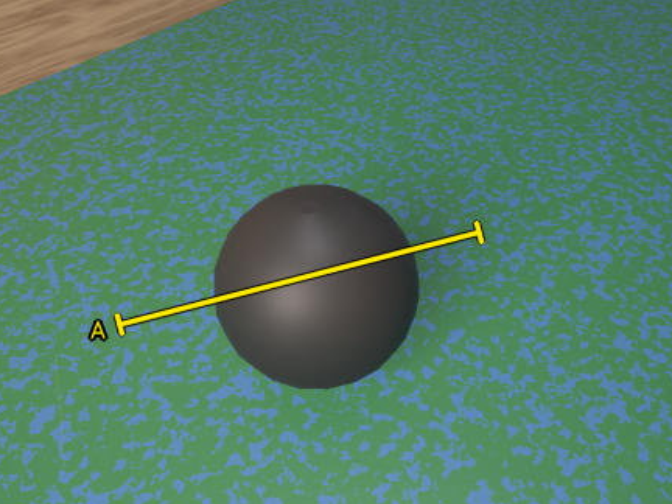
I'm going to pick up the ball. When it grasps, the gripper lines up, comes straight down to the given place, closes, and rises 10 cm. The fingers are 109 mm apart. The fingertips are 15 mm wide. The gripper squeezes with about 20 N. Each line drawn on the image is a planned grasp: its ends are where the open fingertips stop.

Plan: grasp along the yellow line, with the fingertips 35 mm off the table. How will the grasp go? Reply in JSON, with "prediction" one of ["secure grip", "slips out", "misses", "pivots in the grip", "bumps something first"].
{"prediction": "secure grip"}
